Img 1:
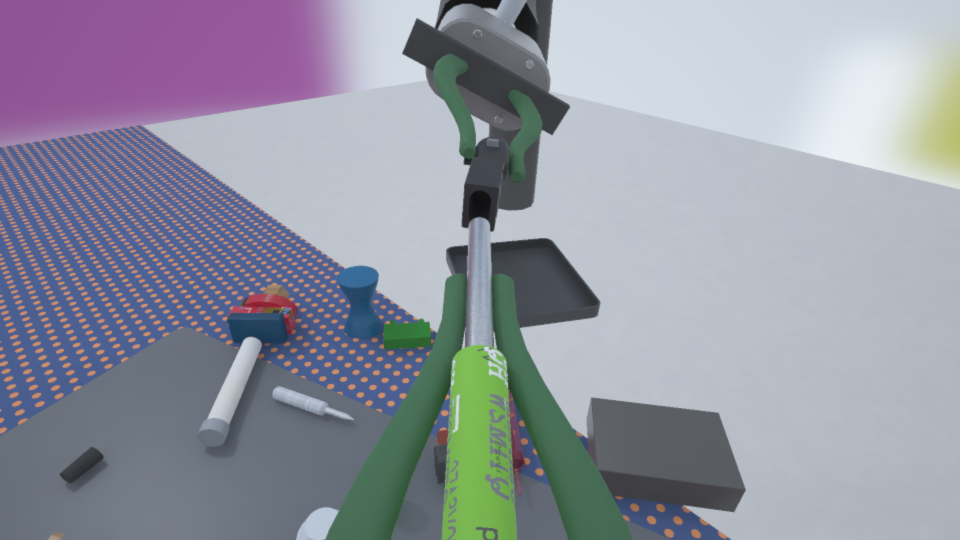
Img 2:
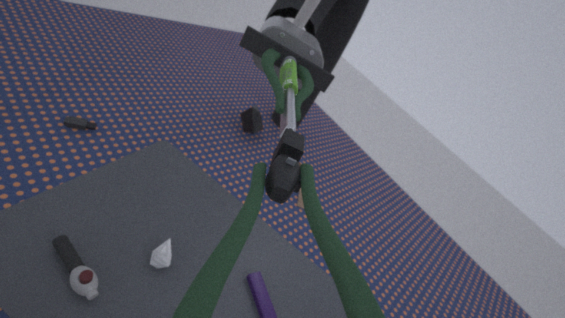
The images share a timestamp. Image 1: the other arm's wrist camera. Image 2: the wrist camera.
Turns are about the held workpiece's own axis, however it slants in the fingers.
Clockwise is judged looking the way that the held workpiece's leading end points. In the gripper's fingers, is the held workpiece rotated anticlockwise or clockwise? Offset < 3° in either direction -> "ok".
clockwise
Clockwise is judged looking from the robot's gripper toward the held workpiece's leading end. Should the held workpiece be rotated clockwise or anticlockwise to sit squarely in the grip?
anticlockwise
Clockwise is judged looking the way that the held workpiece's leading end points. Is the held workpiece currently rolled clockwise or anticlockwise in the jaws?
clockwise
